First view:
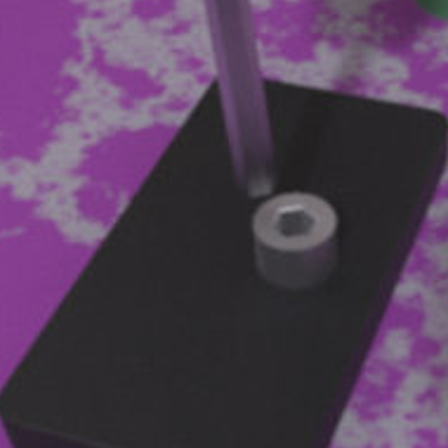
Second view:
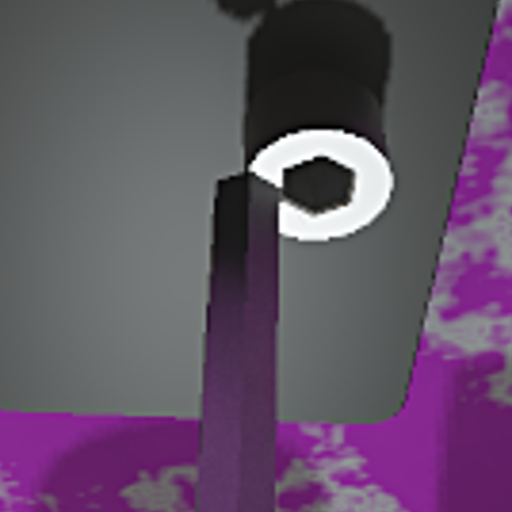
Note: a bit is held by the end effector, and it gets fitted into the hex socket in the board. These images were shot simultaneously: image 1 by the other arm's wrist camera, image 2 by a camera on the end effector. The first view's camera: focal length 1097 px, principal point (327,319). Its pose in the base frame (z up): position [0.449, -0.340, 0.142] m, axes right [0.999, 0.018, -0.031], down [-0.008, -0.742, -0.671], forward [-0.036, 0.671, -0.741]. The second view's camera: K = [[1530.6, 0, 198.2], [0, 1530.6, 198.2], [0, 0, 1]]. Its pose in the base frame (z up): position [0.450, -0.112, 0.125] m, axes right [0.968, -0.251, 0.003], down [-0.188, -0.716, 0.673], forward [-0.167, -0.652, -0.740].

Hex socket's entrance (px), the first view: (294,221)
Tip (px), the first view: (258,186)
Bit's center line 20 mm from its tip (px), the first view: (240,84)
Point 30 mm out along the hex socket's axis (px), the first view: (283,67)
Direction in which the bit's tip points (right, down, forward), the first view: [0.08, 0.68, 0.73]
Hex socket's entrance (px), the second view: (318,186)
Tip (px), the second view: (246,194)
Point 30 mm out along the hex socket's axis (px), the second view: (341,440)
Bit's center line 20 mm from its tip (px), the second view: (239,361)
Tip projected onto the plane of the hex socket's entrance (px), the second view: (245,165)
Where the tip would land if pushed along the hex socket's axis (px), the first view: (259,204)
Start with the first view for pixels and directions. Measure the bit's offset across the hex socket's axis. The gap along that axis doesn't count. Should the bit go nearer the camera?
Yes
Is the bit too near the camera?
No
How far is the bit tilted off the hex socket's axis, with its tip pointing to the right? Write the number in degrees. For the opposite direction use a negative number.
+3
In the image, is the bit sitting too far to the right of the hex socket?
No
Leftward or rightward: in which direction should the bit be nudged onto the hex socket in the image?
Rightward
